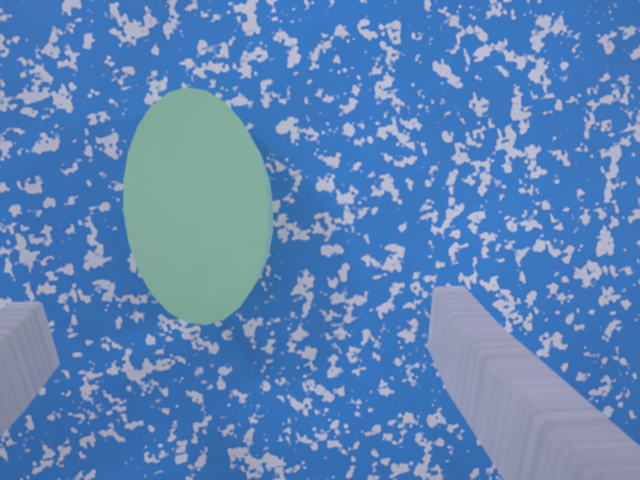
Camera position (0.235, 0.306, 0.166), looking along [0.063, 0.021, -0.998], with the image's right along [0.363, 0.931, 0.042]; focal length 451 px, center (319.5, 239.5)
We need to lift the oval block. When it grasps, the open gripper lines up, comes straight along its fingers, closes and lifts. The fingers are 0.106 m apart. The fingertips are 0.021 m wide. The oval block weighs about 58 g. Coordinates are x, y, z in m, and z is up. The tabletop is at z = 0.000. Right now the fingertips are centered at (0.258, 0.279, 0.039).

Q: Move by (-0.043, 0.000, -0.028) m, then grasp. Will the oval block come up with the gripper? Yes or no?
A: Yes
